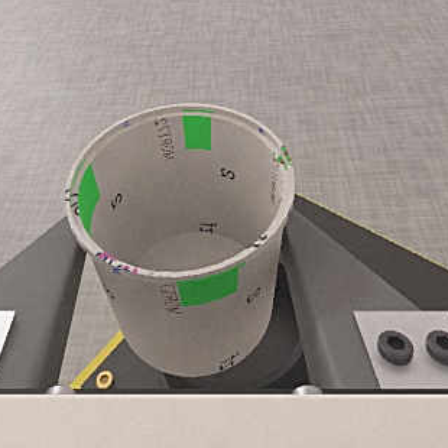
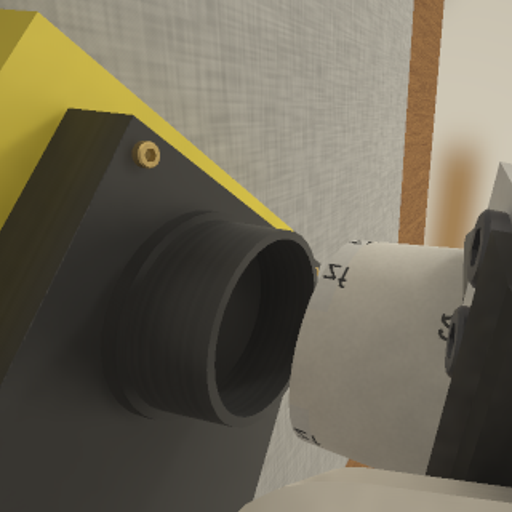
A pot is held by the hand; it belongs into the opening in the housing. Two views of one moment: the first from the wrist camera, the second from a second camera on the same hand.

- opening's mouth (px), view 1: [230, 306]
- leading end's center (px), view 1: [194, 295]
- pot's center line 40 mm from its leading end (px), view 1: [180, 182]
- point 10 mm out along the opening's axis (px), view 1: [227, 284]
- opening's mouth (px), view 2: [274, 324]
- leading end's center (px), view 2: [338, 335]
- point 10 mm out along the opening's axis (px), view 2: [312, 332]
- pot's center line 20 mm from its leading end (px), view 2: [432, 356]
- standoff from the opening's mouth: 21.4 mm
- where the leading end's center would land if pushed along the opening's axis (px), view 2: [244, 318]
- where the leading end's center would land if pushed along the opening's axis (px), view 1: [203, 344]
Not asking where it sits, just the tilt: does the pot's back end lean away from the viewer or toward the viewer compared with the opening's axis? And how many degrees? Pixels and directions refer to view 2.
away, 1 deg
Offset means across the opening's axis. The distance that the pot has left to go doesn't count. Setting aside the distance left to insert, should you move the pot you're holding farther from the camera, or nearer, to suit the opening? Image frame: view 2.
Farther
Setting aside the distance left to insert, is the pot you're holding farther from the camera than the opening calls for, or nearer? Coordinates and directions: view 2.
Nearer
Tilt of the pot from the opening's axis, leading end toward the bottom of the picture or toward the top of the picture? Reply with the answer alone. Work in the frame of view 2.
up
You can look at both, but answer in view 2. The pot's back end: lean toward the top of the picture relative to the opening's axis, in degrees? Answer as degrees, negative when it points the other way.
-2
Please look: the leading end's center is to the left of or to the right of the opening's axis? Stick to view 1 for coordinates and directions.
left
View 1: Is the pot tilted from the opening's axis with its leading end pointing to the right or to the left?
left
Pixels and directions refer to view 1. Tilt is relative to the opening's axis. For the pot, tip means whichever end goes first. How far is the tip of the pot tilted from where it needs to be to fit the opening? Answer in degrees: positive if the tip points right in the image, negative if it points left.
-2°
